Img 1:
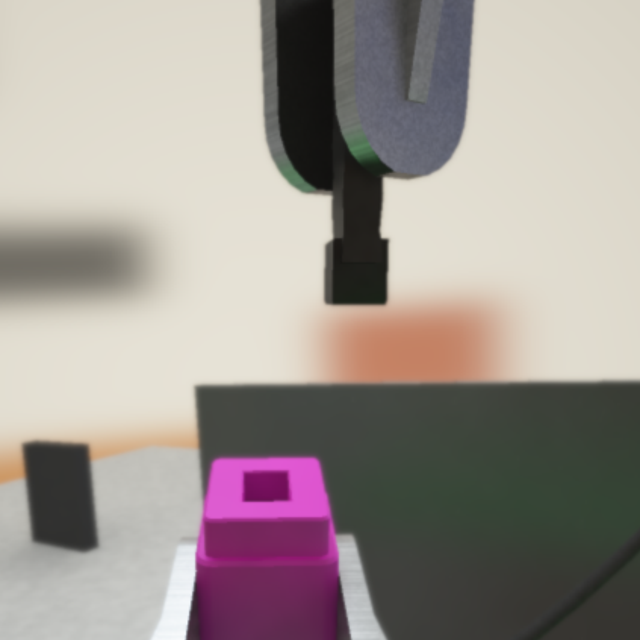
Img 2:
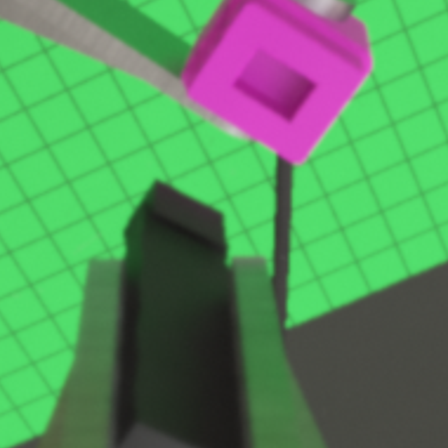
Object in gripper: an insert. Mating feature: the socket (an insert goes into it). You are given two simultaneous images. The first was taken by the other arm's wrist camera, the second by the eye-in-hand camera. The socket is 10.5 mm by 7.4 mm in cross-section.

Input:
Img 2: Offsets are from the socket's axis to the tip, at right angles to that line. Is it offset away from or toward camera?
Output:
Away
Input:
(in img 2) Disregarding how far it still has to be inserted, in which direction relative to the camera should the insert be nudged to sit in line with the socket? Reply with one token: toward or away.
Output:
toward
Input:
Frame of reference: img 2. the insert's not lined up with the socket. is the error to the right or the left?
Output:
to the left
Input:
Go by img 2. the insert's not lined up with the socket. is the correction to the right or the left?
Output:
to the right
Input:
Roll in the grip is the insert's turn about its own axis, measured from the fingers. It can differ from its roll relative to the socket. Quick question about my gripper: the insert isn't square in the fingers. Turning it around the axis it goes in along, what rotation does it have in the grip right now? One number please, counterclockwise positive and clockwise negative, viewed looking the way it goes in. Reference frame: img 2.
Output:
-31°
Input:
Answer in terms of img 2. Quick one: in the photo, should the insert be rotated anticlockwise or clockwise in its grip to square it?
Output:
It should be rotated anticlockwise in its grip.
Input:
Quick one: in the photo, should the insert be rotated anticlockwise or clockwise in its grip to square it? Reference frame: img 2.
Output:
It should be rotated anticlockwise in its grip.
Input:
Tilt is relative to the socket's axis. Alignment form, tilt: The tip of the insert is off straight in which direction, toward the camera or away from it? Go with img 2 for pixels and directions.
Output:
The tip is off straight by 4° toward the camera.
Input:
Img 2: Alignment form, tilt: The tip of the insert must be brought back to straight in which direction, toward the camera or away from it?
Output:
The tip must be brought back 4° away from the camera.
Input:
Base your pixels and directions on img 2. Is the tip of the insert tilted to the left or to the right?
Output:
The tip is tilted to the left.
